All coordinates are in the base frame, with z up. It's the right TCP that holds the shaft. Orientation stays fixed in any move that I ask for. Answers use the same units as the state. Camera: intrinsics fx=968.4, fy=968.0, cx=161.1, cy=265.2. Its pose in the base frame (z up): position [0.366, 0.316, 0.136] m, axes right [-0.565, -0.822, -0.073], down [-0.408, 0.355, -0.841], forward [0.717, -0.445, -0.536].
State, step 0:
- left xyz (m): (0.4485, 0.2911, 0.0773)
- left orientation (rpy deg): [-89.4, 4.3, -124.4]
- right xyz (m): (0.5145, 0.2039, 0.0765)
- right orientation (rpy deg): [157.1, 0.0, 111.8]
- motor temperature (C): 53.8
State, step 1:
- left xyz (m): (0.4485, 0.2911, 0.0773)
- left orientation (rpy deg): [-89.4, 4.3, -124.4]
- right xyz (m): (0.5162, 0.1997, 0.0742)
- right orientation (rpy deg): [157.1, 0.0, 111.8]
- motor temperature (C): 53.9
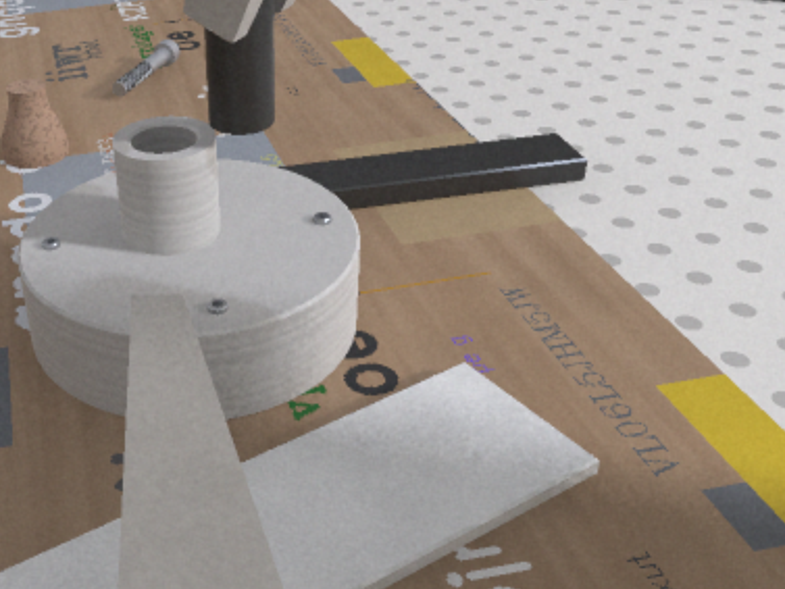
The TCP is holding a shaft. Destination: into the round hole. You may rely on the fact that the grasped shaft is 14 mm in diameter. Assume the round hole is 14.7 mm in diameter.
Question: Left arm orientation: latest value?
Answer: [-89.4, 4.3, -124.4]
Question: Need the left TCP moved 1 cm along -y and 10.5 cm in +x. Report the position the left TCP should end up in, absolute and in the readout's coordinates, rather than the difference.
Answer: (0.5535, 0.2811, 0.0773)
